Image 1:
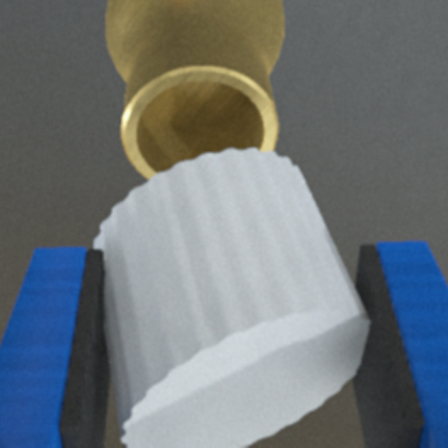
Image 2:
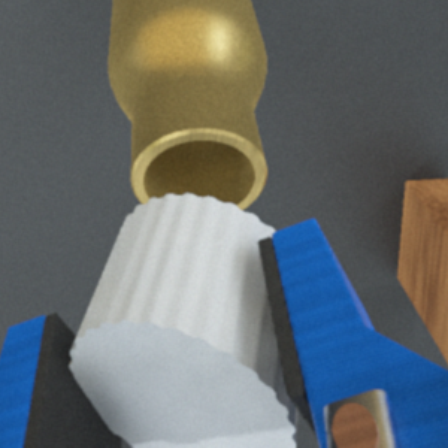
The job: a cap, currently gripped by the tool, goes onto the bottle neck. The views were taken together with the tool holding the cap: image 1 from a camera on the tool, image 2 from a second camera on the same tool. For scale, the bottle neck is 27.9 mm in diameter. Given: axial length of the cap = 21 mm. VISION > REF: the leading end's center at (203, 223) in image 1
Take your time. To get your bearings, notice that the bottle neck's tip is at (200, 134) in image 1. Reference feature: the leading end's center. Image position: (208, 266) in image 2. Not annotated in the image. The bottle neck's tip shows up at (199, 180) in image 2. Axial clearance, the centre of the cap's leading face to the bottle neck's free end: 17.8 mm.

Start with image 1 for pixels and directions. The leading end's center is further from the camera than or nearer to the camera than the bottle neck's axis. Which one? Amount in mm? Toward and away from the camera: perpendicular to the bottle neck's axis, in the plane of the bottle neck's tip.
Further, 0.4 mm

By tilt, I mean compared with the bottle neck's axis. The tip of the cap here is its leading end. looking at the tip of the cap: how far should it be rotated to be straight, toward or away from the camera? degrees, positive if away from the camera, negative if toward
+13°

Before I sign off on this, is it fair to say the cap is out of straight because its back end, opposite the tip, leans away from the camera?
Yes

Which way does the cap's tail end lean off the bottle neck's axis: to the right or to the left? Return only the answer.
Right

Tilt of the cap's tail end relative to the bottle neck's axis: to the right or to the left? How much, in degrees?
Right, 15°
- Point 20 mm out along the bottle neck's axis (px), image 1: (205, 234)
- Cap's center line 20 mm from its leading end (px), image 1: (250, 377)
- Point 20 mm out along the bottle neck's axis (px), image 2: (209, 280)
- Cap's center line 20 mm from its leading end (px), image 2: (178, 394)
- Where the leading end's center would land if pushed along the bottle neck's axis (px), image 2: (199, 178)
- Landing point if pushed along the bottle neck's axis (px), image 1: (199, 136)
